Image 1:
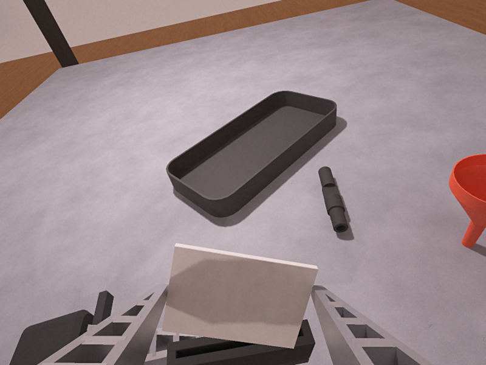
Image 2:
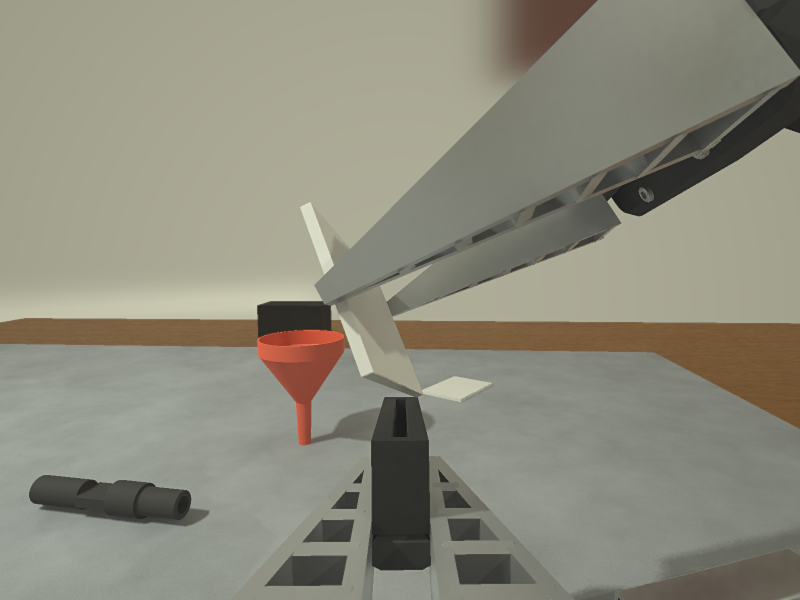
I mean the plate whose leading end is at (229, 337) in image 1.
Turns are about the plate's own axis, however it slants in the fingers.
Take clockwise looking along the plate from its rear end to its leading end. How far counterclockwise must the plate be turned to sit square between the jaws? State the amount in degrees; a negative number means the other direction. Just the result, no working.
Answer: -2

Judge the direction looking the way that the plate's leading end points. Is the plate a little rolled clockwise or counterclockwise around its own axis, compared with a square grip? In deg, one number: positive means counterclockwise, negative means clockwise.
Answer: 2

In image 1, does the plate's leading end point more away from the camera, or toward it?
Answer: away
